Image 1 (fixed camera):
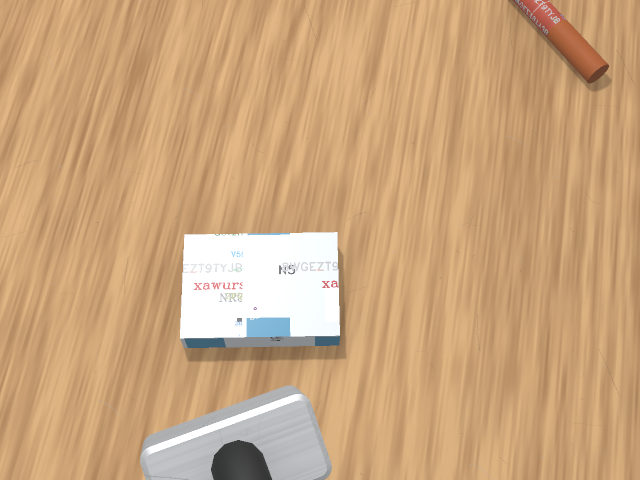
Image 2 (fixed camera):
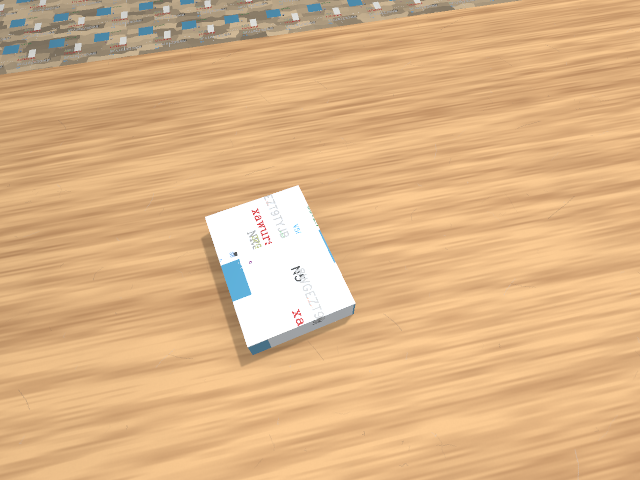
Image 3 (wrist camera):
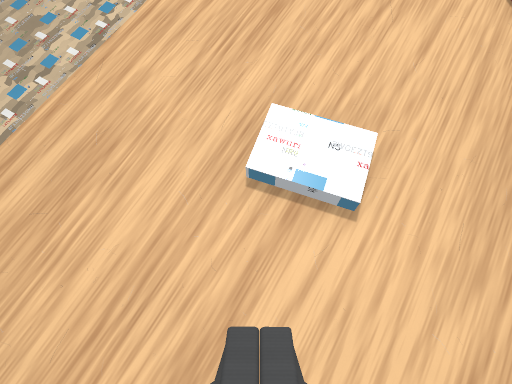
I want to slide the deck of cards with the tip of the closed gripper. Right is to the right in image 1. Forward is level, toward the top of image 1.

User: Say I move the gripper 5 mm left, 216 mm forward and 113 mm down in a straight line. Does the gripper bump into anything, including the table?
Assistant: No
